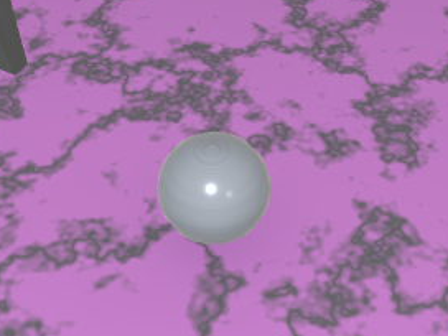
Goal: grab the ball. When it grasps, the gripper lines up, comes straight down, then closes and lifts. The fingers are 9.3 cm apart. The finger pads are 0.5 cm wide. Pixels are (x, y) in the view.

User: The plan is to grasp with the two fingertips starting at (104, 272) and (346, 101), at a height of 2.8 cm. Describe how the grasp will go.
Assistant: It slips out of the fingers as they lift.
